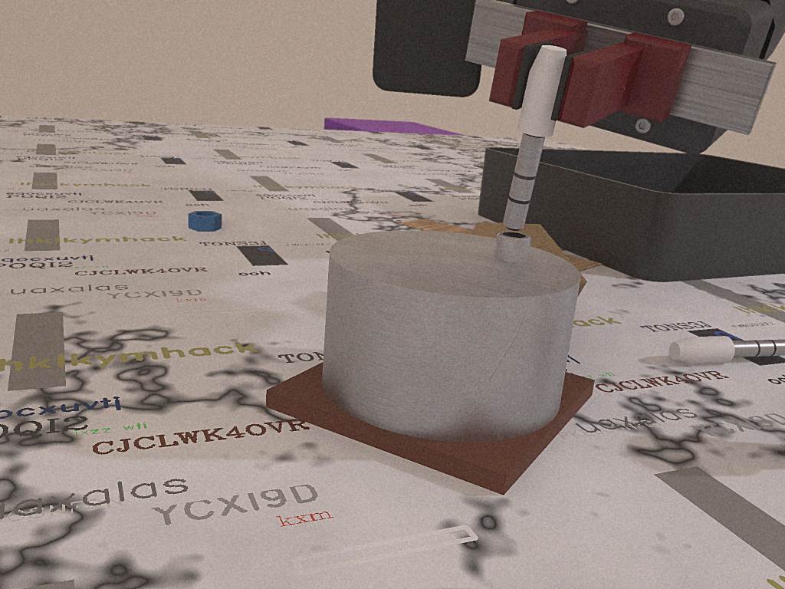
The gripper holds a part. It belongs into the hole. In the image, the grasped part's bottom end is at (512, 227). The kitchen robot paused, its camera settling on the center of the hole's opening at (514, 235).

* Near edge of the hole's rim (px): (513, 237)
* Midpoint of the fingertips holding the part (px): (540, 83)
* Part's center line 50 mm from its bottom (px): (551, 58)
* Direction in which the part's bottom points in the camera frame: [-0.13, 0.87, 0.48]
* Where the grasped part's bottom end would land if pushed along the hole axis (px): (511, 234)
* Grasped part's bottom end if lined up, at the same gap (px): (515, 227)
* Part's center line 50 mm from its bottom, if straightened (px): (535, 53)

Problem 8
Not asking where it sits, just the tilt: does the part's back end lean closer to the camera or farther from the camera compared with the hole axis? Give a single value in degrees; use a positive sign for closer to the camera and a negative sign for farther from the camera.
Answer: 11

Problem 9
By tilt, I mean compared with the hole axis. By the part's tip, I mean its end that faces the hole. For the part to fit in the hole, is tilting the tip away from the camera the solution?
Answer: No

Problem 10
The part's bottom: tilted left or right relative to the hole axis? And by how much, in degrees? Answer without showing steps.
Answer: Left, 5°

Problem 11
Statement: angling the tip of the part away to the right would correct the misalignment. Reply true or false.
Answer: true

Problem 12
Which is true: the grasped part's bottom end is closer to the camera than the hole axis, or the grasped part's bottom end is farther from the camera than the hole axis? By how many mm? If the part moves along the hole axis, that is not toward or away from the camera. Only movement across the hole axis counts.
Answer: Closer, 0.2 mm

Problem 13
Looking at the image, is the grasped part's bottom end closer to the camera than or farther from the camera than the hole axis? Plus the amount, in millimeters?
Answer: Closer, 0.2 mm
